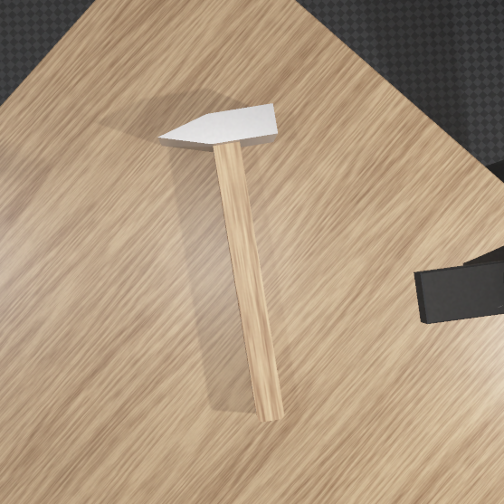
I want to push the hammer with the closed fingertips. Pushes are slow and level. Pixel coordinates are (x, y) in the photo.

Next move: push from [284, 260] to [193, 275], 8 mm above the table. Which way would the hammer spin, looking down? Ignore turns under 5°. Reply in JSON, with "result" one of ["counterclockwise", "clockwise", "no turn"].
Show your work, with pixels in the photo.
In the photo, it goes mostly left.
The center of mass is at [230, 151].
The push's line passes below the center of mass.
Pushing left, below the center of mass, turns it clockwise.
Answer: {"result": "clockwise"}
